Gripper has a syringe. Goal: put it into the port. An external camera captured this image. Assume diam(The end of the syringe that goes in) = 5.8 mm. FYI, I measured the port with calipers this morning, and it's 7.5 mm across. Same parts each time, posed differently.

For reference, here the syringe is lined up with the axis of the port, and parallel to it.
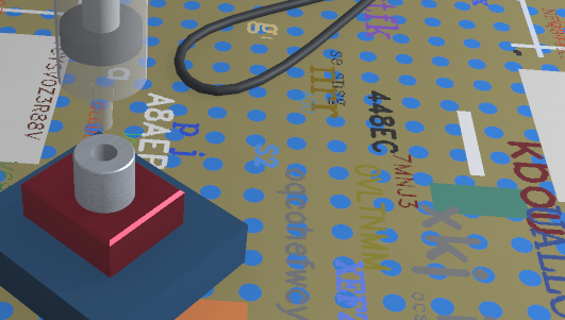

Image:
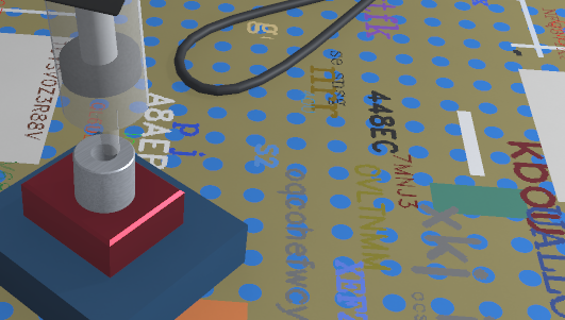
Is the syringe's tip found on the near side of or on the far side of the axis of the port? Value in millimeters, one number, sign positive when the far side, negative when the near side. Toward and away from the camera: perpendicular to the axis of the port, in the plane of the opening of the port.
0.5

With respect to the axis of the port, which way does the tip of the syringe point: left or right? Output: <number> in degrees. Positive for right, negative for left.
5
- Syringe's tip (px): (111,150)
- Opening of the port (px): (104,152)
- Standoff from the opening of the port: 0.3 mm

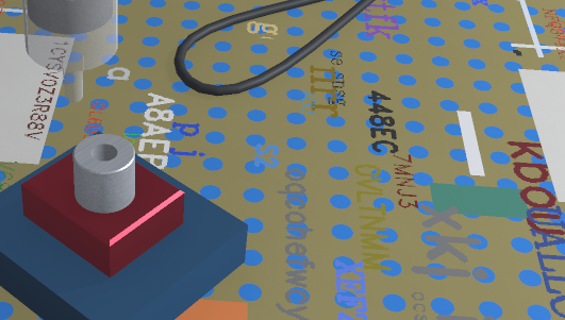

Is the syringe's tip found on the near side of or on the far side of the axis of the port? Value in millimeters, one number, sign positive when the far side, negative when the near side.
-0.3

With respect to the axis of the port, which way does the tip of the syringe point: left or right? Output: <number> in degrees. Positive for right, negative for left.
0
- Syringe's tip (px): (74,97)
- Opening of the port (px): (104,152)
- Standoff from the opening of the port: 20.0 mm

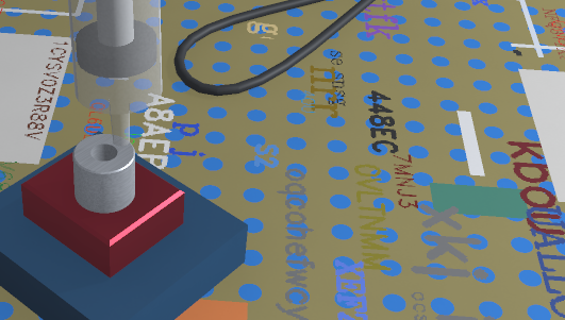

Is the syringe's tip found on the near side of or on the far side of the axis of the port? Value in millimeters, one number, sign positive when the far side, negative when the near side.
1.6

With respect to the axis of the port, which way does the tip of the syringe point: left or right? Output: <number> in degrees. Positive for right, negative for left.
2
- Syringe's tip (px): (121,141)
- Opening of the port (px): (104,152)
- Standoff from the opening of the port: 2.6 mm

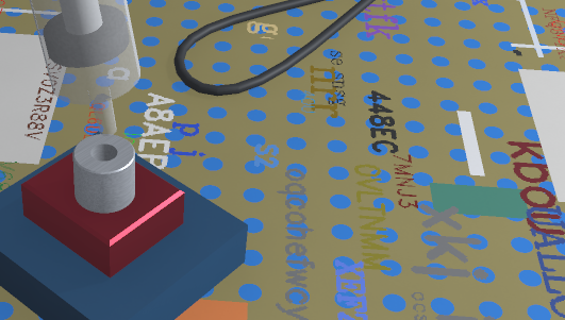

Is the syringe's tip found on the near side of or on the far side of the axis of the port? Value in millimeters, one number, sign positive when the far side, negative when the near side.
-3.3

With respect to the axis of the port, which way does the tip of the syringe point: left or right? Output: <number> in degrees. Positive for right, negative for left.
10
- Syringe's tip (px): (108,131)
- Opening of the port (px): (104,152)
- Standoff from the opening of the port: 10.4 mm
